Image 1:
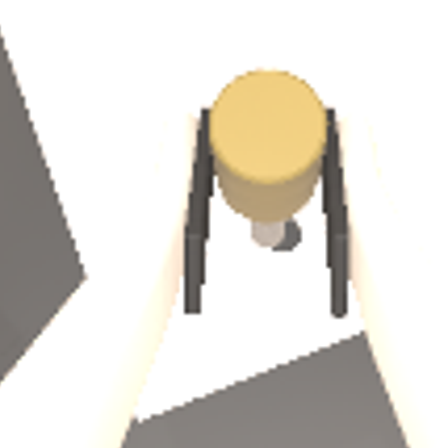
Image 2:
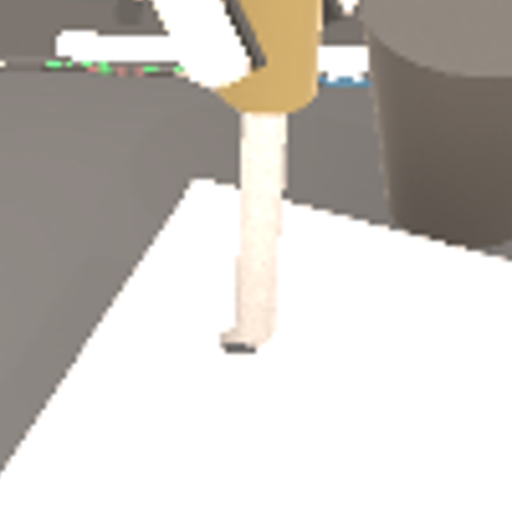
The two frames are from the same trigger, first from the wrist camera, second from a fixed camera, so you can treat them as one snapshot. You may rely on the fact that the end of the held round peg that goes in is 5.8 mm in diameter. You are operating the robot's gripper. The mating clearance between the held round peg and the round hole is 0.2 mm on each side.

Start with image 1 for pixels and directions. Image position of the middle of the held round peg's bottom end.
(267, 231)
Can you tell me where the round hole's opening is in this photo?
(282, 233)
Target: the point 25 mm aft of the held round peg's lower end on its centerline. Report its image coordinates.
(267, 199)
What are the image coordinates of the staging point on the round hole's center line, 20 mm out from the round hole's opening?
(284, 209)
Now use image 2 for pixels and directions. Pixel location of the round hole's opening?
(239, 341)
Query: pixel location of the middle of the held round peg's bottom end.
(254, 333)
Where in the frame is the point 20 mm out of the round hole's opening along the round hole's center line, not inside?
(244, 227)
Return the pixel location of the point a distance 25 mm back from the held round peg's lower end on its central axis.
(261, 190)
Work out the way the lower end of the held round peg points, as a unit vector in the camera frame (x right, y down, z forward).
[-0.01, 0.76, 0.65]
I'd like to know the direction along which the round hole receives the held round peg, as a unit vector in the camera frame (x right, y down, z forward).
[-0.01, 0.76, 0.65]
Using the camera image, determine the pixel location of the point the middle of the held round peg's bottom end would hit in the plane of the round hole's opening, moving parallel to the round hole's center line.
(254, 334)
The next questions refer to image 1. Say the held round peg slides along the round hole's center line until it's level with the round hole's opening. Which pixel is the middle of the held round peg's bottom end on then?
(267, 231)
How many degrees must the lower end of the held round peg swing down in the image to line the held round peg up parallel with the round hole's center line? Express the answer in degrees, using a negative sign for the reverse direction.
0
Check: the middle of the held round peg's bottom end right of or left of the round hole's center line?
Left
